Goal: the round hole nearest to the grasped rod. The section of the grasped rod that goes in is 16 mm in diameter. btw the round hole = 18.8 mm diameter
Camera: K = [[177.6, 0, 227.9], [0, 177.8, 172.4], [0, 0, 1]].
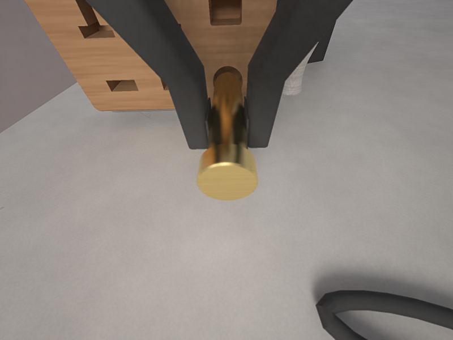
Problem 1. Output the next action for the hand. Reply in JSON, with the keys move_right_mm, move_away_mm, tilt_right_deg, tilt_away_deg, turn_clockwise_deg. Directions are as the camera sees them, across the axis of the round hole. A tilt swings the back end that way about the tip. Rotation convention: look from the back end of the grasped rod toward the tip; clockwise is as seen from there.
{"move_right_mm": 0.0, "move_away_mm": 0.8, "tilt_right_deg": 0, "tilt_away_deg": 0, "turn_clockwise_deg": 0}
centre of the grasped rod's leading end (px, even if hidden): [227, 85]
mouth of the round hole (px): [227, 82]
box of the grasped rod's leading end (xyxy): [216, 73, 239, 96]
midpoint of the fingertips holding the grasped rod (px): [228, 135]
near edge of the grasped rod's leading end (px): [227, 73]
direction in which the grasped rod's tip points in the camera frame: [0.00, -0.76, 0.65]
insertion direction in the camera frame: [0.00, -0.76, 0.65]
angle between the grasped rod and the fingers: 90°
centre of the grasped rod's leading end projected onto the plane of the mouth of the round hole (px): [227, 81]
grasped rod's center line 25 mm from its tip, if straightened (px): [227, 107]
